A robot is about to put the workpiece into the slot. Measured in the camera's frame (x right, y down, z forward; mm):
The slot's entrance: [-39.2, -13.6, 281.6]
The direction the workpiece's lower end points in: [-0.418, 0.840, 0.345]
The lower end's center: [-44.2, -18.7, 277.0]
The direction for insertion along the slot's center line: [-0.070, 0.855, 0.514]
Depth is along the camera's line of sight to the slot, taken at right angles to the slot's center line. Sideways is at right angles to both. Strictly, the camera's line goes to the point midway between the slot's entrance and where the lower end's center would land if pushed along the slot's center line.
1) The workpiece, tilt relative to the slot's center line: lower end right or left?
Left

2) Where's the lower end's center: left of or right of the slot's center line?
Left

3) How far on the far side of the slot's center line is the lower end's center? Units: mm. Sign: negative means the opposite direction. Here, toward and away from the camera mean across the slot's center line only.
-1

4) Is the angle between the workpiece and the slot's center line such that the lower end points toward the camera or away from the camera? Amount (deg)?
Toward, 6°
